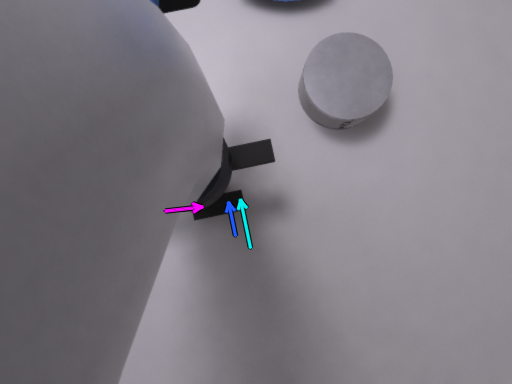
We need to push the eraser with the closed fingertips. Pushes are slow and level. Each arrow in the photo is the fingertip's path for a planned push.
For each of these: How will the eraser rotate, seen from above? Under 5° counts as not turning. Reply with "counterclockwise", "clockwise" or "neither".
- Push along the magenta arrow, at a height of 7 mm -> neither
